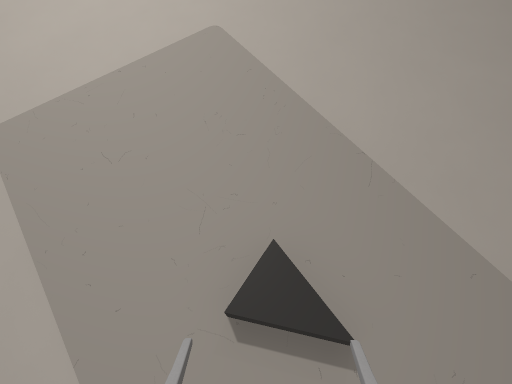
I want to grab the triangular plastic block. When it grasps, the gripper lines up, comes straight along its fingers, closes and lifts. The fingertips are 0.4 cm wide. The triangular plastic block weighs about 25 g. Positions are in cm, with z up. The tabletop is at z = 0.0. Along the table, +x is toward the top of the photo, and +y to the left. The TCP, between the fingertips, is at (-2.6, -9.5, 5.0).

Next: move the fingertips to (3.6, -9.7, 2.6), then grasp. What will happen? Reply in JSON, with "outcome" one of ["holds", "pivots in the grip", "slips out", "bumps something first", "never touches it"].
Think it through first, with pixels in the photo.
Open fingertips: (214, 229) and (329, 228)
Their height above the table: 2.6 cm
Way in: clear.
Between the pads: nothing. They close 1.0 cm to the side of it.
Answer: {"outcome": "never touches it"}

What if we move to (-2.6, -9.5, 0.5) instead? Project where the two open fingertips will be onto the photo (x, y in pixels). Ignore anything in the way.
(209, 347) and (332, 349)
